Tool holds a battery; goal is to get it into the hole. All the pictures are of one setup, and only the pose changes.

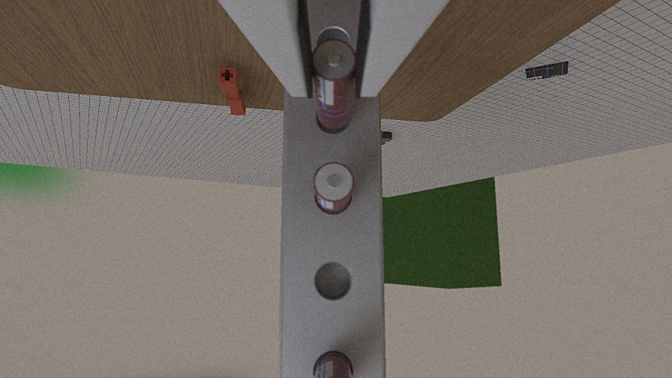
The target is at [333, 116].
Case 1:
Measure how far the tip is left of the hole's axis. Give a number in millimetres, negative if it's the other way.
-0.3

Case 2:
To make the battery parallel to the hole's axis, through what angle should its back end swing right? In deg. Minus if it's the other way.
+0.4

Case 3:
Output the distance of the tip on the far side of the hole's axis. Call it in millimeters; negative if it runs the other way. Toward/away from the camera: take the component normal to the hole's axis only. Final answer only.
0.0

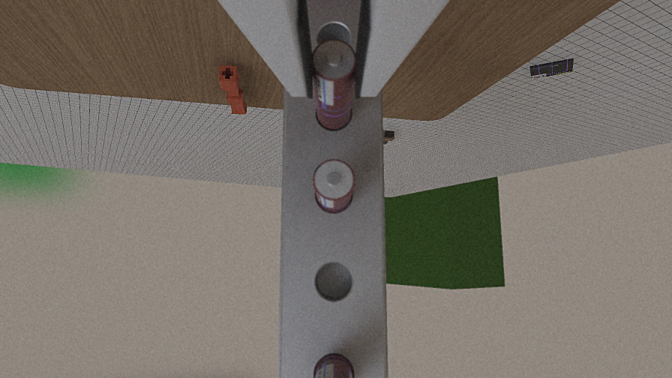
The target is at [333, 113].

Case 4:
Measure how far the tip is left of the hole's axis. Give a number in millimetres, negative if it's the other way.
0.0

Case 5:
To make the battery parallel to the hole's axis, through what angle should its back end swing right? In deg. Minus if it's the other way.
0.0

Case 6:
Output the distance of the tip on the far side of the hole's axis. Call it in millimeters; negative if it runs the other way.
0.0

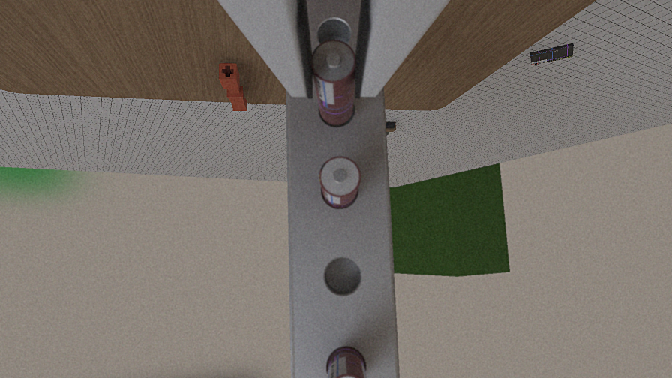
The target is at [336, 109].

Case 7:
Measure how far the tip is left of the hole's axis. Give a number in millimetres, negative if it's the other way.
+0.2

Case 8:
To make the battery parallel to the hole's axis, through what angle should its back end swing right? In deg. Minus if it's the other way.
+0.8

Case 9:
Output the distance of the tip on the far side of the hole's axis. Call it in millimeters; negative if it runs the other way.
-0.1

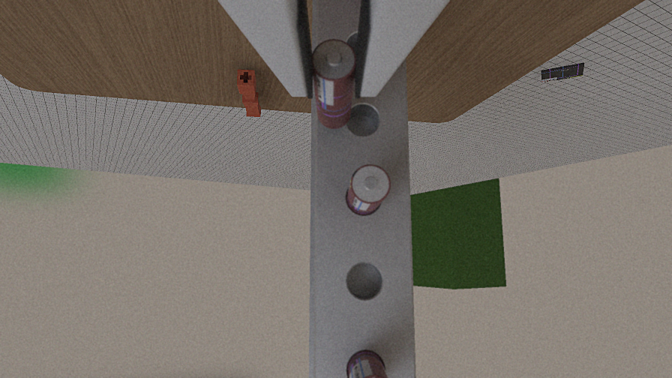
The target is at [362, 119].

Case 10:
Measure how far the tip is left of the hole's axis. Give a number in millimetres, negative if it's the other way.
+13.0

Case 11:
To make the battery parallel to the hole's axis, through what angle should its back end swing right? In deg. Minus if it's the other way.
0.0

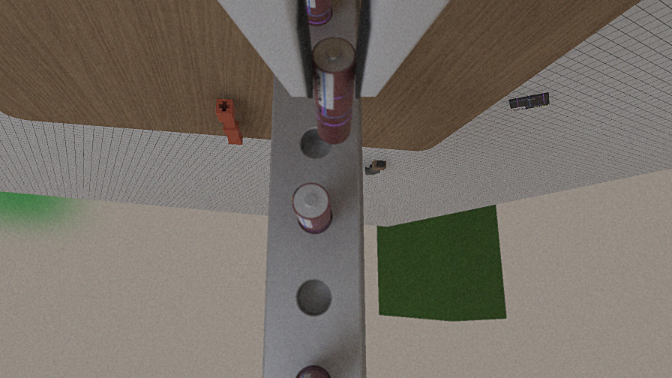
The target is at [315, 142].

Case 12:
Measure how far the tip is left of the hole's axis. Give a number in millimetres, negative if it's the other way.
-8.6

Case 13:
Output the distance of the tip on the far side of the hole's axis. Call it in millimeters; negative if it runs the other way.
-1.8

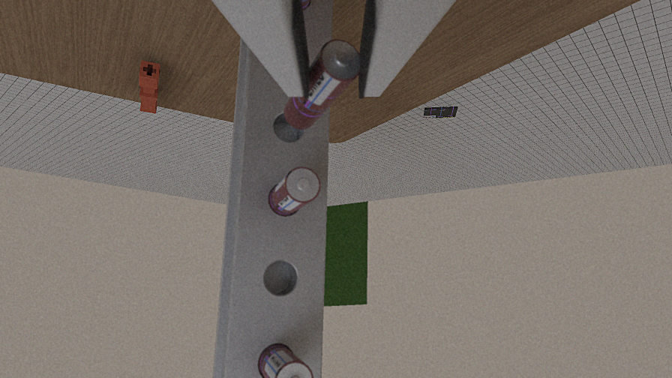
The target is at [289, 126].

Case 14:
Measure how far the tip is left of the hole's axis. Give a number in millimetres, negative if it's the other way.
+0.2

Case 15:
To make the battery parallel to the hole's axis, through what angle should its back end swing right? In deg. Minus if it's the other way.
-1.9

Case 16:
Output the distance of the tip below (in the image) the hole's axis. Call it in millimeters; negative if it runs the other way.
+2.3
